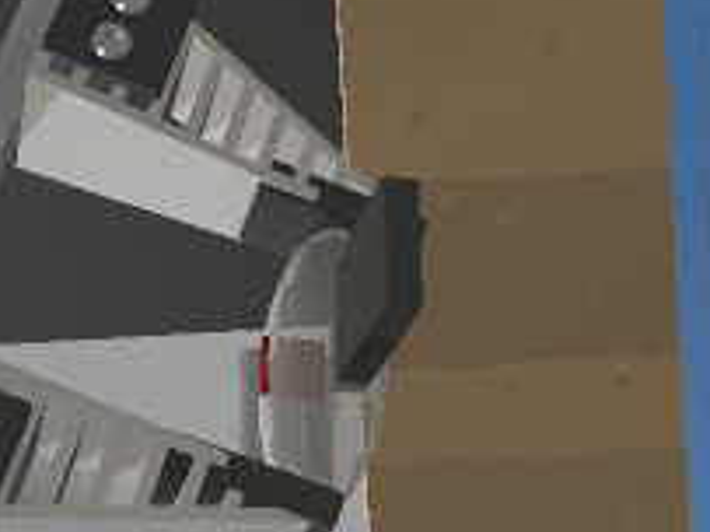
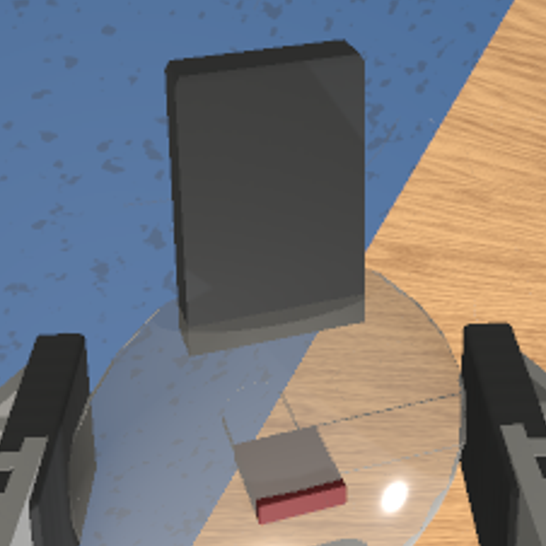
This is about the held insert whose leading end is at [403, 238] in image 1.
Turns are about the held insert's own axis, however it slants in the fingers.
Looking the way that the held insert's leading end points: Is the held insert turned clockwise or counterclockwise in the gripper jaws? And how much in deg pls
17 deg clockwise
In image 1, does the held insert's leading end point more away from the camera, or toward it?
Toward
